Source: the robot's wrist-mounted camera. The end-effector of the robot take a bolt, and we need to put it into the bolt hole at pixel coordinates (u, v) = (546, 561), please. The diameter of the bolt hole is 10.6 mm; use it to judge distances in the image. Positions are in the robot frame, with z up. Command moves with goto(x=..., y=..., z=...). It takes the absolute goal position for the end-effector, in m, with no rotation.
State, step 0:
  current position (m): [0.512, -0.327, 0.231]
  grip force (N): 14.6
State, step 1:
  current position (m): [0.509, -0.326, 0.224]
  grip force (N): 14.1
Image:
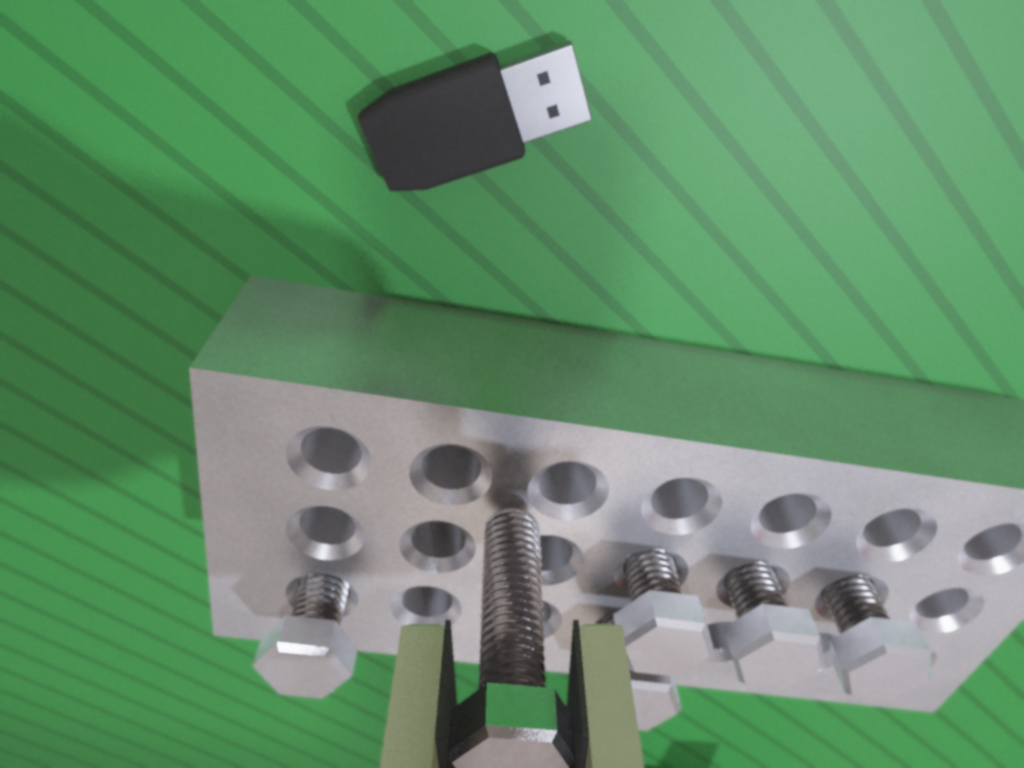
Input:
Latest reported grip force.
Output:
14.1 N
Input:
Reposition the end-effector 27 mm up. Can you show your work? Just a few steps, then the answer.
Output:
Now at [0.509, -0.326, 0.224]
Move by [0.000, 0.000, 0.027]
x: 0.509 + 0.000 = 0.509
y: -0.326 + 0.000 = -0.326
z: 0.224 + 0.027 = 0.251
So: goto(x=0.509, y=-0.326, z=0.251)
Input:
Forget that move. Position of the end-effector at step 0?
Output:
[0.512, -0.327, 0.231]
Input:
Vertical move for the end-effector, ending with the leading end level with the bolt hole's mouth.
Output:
goto(x=0.509, y=-0.326, z=0.220)
